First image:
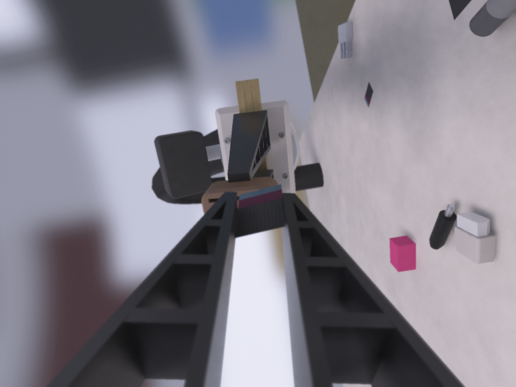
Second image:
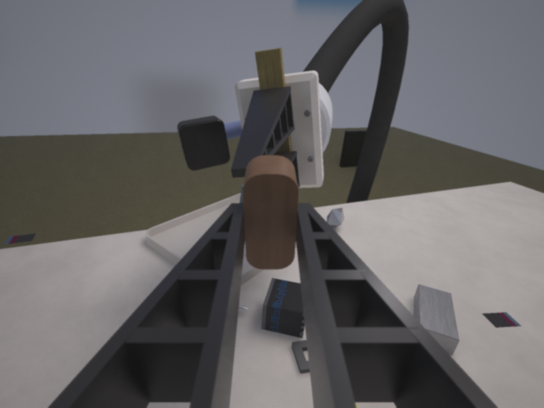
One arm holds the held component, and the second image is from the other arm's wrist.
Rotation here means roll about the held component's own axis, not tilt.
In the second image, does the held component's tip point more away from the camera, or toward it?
toward
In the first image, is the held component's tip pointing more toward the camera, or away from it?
away
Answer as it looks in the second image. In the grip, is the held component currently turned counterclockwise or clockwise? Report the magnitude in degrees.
18° clockwise
